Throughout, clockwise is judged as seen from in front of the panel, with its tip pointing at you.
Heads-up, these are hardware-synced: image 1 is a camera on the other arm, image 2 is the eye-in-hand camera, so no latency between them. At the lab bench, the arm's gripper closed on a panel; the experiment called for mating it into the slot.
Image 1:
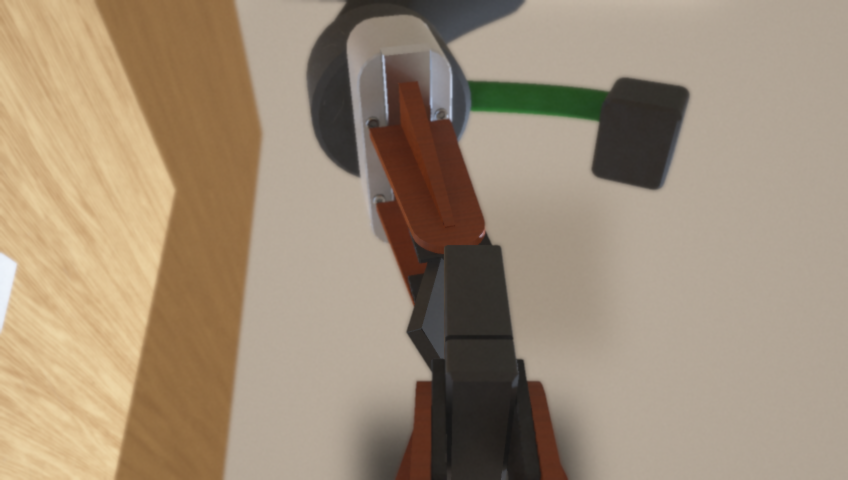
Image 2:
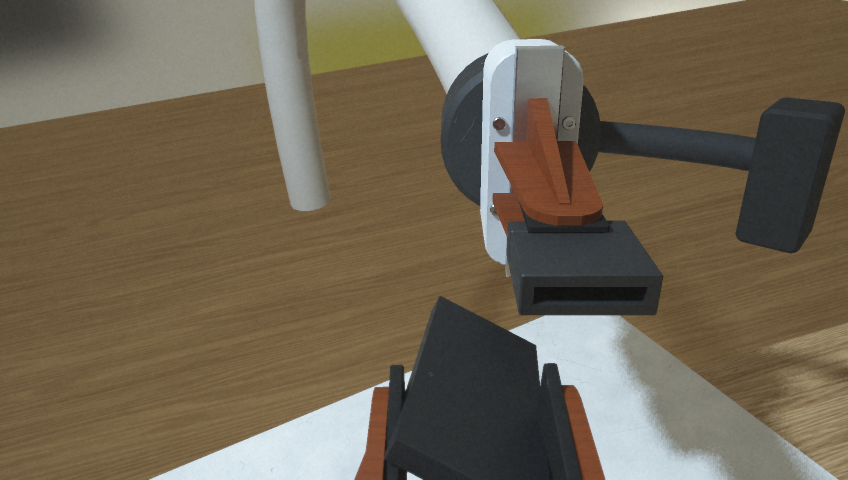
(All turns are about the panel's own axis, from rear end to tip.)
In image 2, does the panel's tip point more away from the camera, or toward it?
away
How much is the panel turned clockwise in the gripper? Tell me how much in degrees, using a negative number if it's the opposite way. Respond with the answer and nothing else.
-27
